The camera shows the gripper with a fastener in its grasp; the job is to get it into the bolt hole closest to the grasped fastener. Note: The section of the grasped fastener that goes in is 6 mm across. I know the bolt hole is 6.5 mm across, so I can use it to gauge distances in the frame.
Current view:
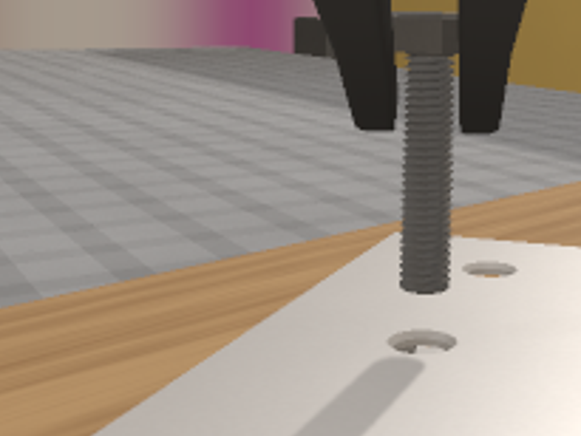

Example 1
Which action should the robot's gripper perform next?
It's lined up and straight, so guide it straight in.
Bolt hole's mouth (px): (422, 341)
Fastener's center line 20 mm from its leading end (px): (429, 114)
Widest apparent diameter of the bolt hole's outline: 56 px
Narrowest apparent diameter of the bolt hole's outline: 19 px
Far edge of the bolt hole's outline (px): (422, 332)
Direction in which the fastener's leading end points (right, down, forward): [-0.03, 1.00, 0.06]
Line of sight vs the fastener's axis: 73.4 degrees
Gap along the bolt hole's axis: 6 mm
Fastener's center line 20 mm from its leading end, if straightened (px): (427, 114)
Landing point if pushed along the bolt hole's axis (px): (423, 341)
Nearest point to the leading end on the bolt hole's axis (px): (423, 287)
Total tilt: 0.4 degrees
